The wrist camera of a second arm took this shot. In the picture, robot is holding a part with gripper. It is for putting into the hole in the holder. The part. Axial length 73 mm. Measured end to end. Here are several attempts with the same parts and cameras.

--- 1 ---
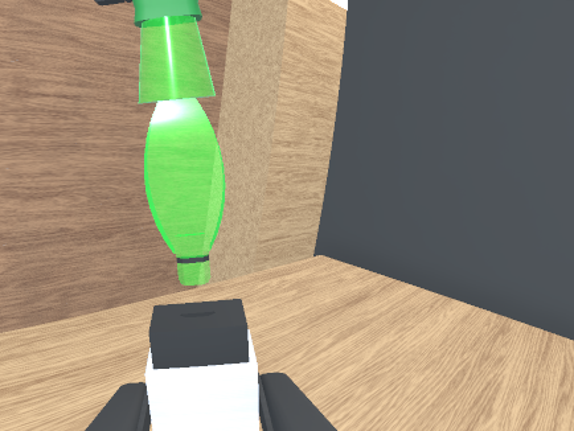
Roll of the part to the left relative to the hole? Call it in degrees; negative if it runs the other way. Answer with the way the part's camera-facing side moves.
0

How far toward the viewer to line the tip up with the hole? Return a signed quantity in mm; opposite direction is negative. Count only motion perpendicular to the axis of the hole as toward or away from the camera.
0.0

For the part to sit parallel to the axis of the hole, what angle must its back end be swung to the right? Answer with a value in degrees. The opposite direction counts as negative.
0

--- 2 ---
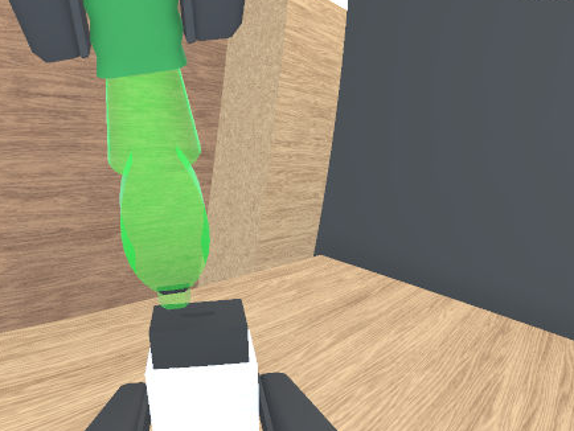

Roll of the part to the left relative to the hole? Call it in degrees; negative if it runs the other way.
-5

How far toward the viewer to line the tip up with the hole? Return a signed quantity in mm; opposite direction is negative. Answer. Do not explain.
-0.5

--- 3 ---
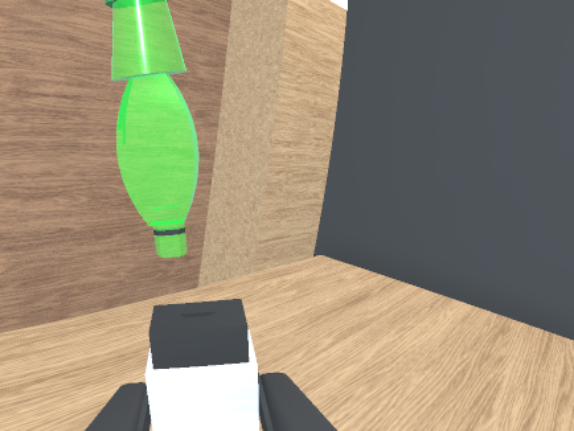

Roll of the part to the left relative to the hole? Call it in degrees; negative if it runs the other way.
7

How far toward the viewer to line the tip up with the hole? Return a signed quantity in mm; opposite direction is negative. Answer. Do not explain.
3.2

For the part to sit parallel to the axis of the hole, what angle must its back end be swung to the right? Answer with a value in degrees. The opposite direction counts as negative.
1

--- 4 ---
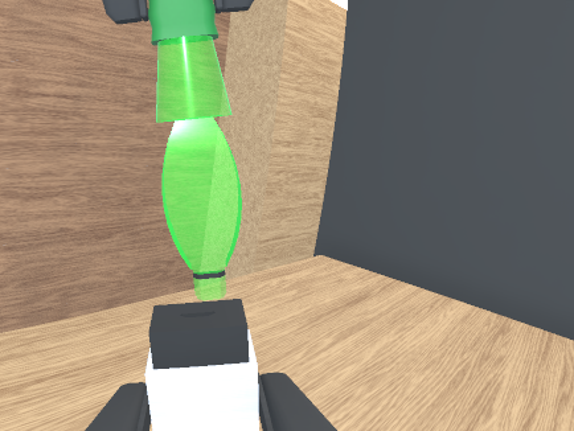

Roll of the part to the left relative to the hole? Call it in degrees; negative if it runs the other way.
0

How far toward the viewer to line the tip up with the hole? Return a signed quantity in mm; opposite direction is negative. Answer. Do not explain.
0.9

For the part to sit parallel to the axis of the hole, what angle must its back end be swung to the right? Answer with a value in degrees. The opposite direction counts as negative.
0
